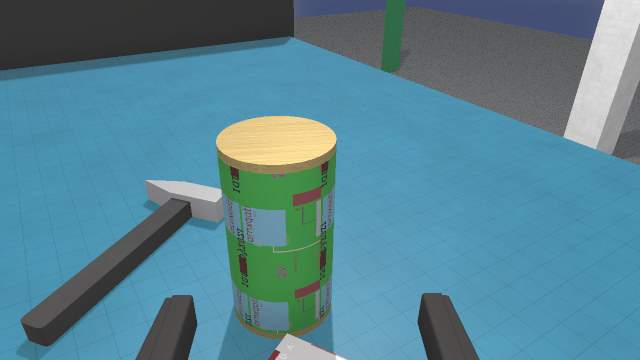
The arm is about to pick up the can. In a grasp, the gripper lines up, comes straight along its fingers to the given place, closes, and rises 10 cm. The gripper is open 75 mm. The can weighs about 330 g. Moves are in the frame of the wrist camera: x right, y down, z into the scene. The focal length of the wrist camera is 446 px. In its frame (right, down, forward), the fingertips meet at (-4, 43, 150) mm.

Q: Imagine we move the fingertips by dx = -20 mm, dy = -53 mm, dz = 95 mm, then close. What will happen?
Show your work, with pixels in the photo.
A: Open fingertips: (208, 162) and (345, 162)
Their height above the table: 111 mm
Way in: clear.
The fingers overlap it by 25 mm from their tips.
Width at the pads: 63 mm
Once gripped, the pads press on it about 15° from head-on.
Weight: about 330 g
Center of mass: (280, 227)
The pads can hold that.
Answer: It's held firmly, and lifts cleanly.
